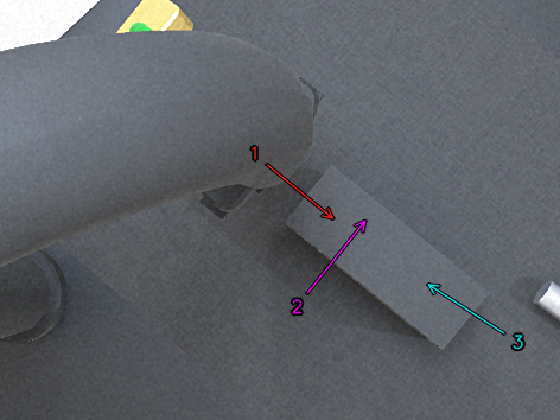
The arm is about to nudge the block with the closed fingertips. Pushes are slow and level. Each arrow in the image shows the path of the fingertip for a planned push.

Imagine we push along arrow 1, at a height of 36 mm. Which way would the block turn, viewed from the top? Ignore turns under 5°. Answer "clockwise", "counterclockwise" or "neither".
neither
